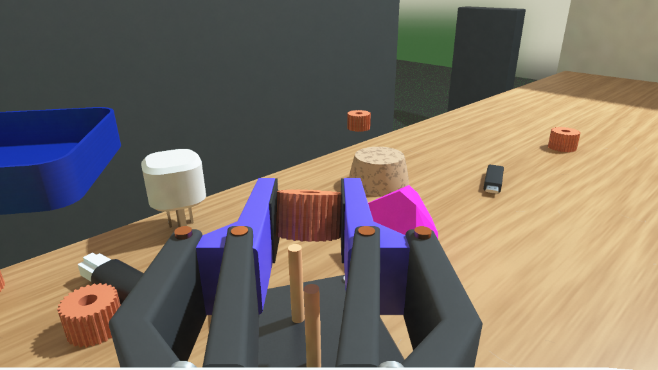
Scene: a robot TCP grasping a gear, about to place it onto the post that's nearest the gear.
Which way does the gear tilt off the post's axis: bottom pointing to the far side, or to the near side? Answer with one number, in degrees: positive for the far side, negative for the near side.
-21

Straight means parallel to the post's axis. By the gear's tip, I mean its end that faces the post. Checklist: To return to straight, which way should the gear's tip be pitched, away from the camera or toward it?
The tip should be pitched 21° away from the camera.

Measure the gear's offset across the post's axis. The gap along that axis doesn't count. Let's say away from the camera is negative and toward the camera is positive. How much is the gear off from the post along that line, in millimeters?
-9.3 mm

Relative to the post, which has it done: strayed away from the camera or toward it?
away

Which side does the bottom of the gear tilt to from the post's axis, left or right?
left

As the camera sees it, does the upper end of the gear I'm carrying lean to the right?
Yes
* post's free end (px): (311, 288)
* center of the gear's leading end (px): (308, 235)
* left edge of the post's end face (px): (303, 289)
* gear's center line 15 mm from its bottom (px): (309, 192)
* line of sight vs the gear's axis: 80°
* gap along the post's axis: 15.7 mm
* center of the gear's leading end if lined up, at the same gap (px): (310, 250)
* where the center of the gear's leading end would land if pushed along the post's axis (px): (309, 272)
